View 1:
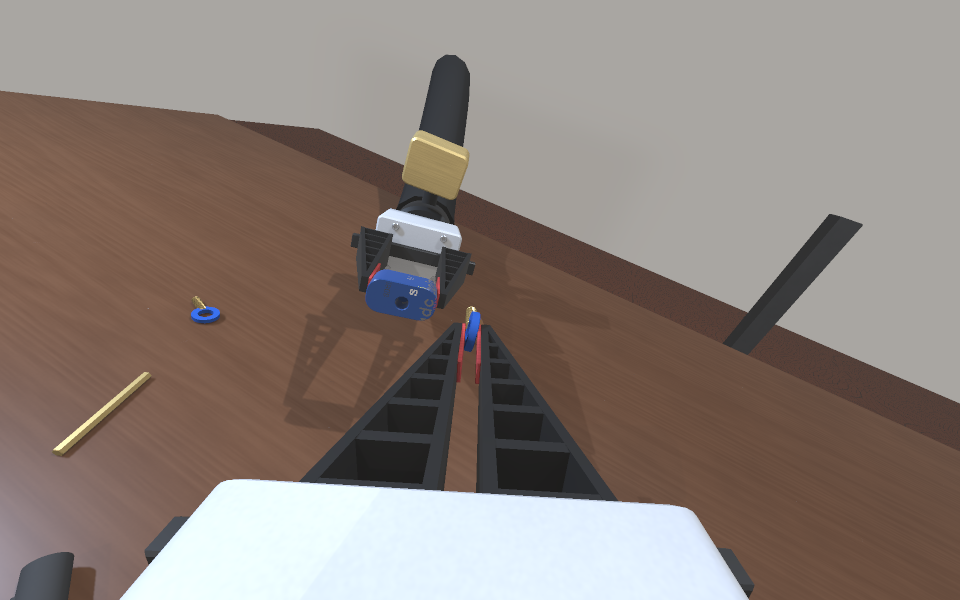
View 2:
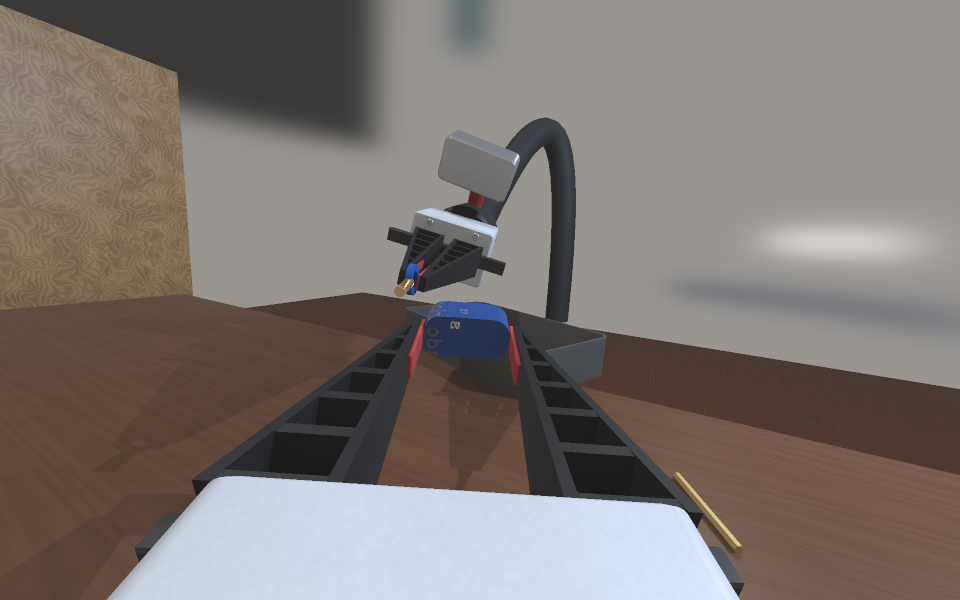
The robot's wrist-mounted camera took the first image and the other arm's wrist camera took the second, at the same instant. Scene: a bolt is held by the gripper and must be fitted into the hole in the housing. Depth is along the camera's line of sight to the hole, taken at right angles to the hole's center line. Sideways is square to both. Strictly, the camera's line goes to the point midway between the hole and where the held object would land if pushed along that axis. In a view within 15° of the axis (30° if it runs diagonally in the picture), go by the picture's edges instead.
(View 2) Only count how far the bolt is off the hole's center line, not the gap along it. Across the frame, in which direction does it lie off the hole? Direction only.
left
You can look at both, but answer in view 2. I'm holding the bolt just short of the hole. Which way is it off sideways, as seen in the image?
Left.
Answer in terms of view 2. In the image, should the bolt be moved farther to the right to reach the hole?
Yes
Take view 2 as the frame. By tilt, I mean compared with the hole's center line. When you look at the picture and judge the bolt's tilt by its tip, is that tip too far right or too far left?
The tip is too far left.
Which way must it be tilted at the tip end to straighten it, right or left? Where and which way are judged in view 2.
right
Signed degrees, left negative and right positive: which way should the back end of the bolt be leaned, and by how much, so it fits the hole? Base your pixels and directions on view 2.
-5°
